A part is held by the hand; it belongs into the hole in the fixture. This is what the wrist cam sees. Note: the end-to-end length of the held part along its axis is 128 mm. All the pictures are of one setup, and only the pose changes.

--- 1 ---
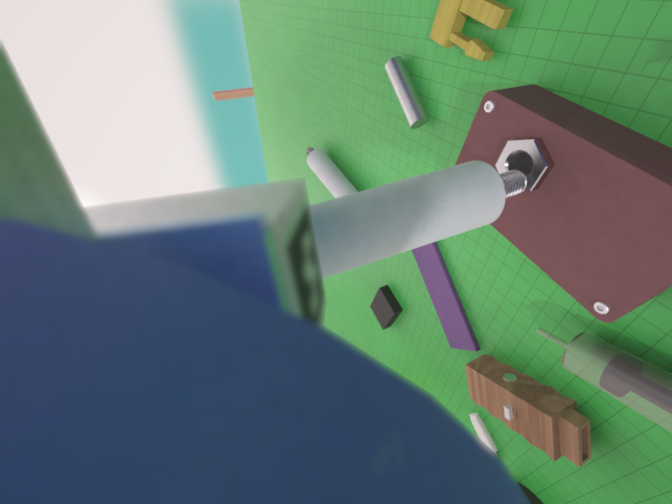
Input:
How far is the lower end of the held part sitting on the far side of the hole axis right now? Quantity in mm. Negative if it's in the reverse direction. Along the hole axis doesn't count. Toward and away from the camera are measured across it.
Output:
+1.8
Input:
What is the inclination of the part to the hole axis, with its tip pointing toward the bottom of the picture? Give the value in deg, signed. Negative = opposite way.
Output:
0
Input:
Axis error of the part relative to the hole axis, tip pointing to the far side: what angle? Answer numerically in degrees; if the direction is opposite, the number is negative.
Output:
0
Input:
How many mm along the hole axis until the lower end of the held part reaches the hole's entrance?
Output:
1.0 mm

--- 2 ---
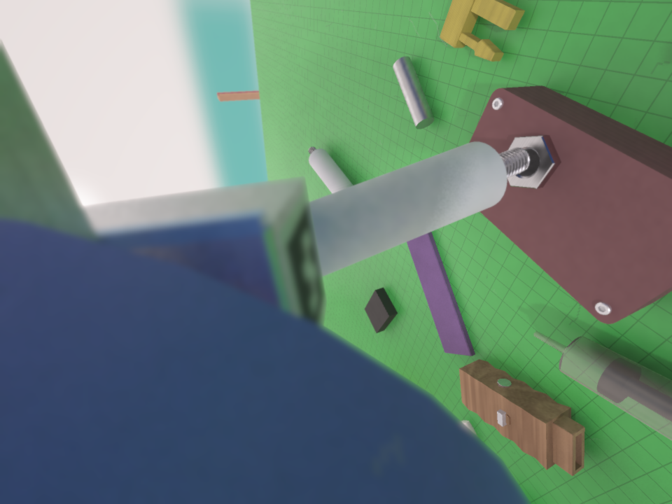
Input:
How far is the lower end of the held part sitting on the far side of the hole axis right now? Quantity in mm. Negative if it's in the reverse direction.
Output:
-0.3
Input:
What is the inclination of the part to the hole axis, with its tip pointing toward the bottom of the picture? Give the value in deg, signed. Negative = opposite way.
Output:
-8
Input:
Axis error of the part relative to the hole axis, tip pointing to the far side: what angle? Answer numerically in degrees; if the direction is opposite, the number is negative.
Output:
-2
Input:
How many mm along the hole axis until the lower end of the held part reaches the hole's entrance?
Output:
3.7 mm

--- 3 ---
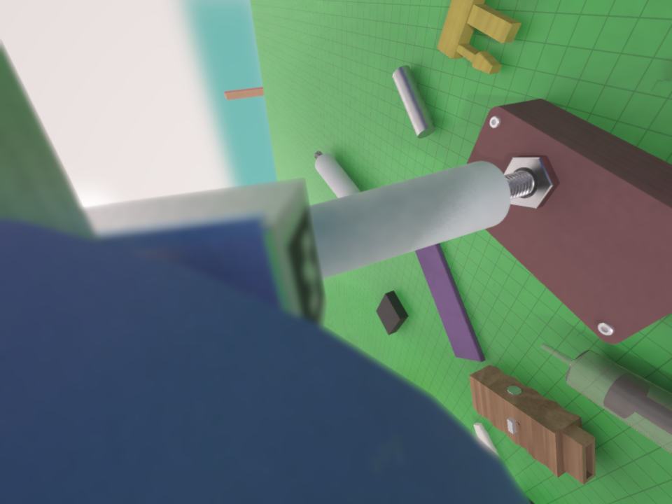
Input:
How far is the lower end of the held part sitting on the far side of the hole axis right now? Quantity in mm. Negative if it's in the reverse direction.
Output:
0.0
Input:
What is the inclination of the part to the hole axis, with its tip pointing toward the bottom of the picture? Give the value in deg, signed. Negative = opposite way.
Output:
0
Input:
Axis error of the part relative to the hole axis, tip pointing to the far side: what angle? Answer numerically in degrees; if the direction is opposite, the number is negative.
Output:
0
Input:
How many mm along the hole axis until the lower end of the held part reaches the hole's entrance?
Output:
0.1 mm

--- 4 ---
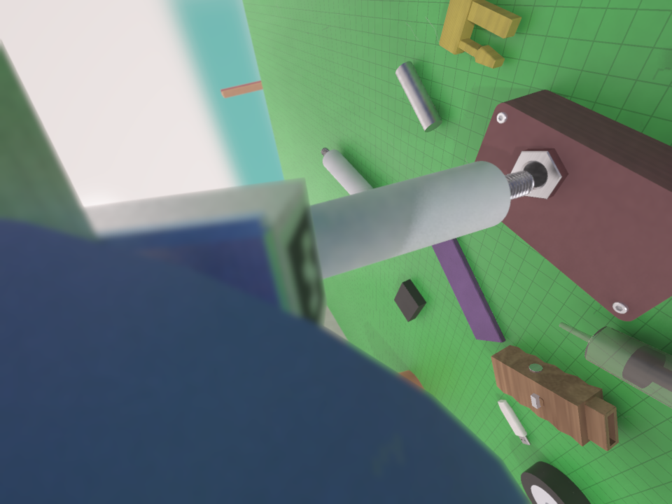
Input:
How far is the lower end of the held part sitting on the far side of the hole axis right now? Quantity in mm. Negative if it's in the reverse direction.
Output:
-3.5
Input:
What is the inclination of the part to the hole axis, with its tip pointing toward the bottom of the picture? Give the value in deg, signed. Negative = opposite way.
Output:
+5
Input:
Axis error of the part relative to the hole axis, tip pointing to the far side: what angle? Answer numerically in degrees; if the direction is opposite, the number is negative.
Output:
+3
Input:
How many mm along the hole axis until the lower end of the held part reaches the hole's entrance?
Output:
10.3 mm

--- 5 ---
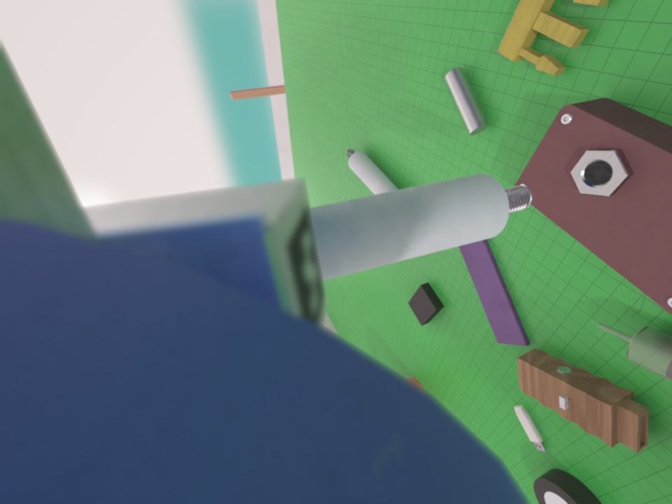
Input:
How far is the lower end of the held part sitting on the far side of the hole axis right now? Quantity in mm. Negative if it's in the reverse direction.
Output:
+1.9
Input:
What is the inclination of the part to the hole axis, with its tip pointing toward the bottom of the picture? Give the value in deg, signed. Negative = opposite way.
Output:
+3
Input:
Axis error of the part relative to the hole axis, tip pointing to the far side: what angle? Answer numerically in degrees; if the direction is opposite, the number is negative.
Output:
+2
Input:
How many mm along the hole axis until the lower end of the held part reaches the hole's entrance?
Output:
42.7 mm

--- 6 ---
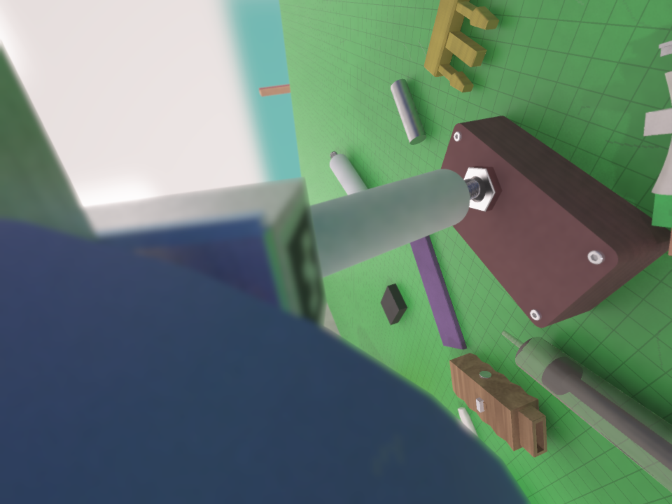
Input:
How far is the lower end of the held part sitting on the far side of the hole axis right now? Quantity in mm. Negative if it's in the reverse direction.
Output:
+1.3
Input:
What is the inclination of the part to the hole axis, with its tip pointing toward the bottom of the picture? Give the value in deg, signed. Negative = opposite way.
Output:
-3
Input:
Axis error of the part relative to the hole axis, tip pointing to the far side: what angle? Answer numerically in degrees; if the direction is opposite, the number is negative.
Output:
+20
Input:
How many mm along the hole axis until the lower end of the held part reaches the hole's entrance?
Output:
1.7 mm
